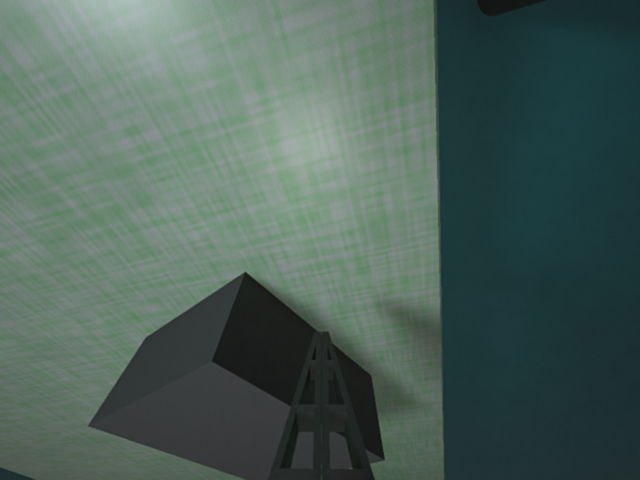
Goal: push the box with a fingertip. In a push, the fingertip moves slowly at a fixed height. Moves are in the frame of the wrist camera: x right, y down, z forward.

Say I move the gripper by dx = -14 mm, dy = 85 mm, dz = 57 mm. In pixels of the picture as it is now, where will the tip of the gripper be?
(303, 419)

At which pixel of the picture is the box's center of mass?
(258, 395)

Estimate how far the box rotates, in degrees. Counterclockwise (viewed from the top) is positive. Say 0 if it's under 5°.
-19
